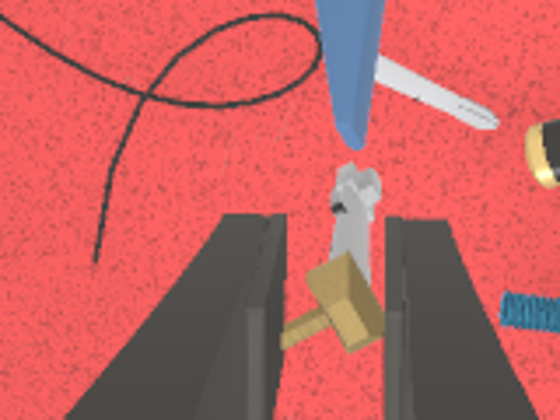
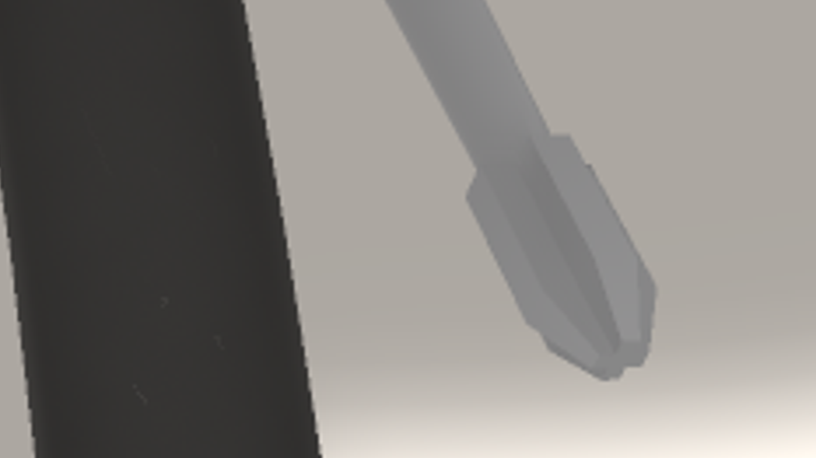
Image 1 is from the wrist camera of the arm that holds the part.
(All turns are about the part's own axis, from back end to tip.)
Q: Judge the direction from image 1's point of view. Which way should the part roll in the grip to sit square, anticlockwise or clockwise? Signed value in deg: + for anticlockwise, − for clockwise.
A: -29.8

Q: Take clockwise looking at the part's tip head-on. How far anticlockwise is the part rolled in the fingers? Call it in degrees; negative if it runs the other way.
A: -29.8

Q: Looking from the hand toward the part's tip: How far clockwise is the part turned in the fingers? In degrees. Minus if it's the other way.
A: -29.8
